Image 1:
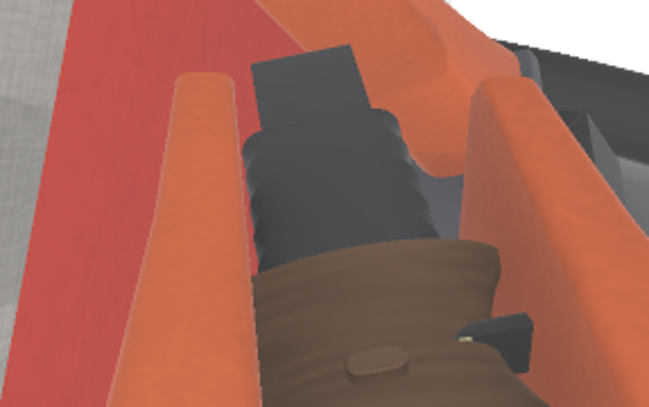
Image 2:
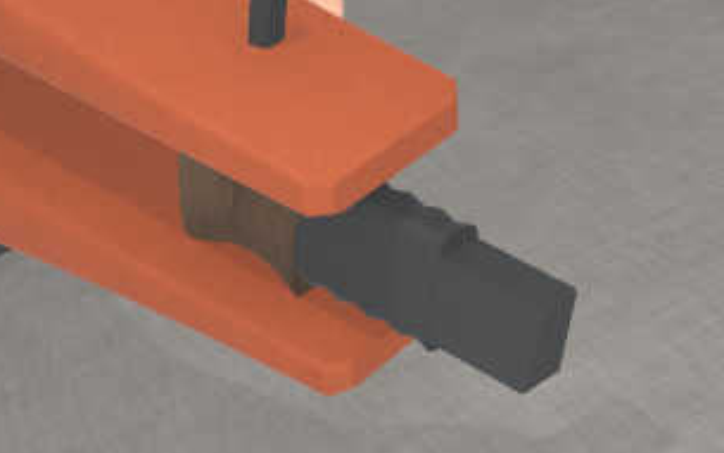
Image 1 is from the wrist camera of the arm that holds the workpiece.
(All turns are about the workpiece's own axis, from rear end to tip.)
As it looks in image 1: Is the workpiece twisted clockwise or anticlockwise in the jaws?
Anticlockwise
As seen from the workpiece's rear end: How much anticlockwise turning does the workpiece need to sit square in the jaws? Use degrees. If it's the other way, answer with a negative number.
-13
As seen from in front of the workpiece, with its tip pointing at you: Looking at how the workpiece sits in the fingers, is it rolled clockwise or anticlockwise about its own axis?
Clockwise
